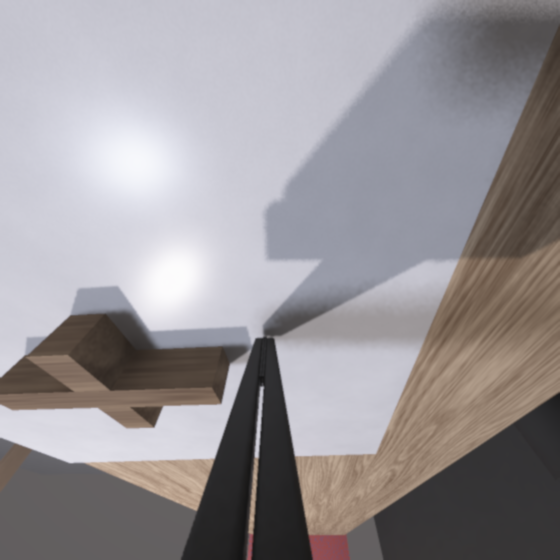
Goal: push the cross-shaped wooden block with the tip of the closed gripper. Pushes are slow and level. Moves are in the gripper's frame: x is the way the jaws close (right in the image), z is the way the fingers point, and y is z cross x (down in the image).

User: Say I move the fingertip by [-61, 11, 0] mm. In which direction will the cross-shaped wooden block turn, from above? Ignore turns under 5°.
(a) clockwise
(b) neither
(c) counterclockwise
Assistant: b

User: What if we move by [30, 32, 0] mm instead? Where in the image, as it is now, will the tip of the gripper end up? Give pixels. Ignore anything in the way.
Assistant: [311, 371]

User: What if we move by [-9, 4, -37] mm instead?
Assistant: [240, 413]
